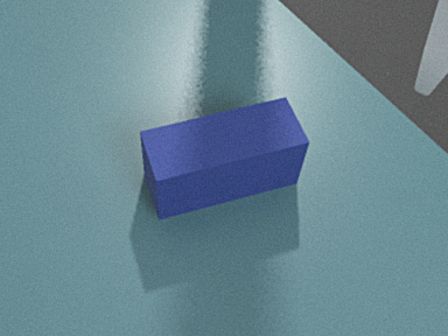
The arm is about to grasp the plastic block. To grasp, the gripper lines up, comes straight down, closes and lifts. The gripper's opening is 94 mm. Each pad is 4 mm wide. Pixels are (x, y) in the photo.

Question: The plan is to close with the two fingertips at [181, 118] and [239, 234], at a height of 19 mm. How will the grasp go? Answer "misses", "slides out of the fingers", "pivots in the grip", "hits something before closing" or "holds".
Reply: holds
